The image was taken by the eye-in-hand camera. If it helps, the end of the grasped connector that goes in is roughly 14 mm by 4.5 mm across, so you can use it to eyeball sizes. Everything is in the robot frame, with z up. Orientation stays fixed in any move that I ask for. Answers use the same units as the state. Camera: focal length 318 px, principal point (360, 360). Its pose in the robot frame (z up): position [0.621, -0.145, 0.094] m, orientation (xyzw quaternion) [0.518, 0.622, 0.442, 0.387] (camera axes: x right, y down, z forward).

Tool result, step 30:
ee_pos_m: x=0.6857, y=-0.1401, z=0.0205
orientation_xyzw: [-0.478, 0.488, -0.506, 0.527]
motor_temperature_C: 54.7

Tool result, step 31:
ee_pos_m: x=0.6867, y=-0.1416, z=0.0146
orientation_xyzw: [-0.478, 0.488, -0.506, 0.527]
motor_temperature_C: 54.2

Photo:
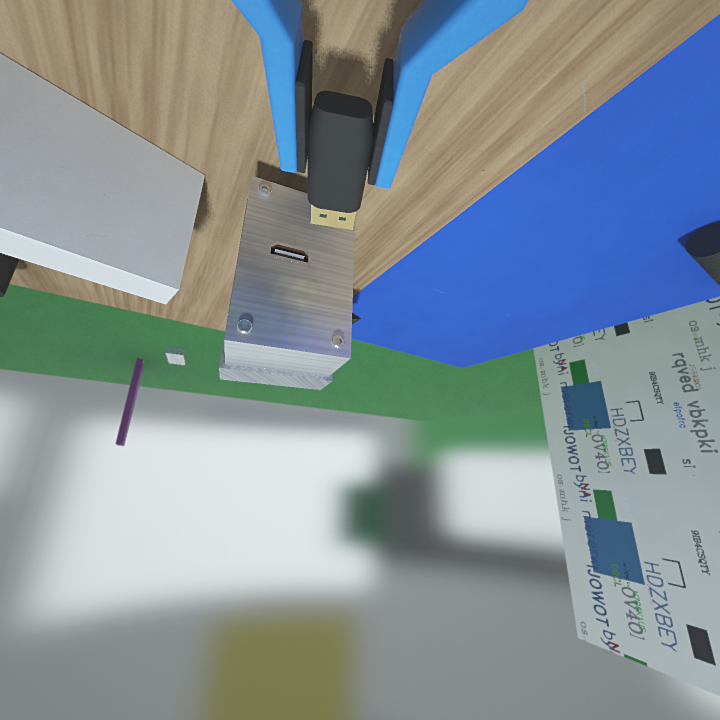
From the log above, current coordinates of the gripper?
x=0.6867, y=-0.1416, z=0.0146

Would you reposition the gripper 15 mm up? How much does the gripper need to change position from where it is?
x=0.0000, y=0.0000, z=0.0150

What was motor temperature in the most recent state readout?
54.2 C

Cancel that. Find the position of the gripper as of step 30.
x=0.6857, y=-0.1401, z=0.0205
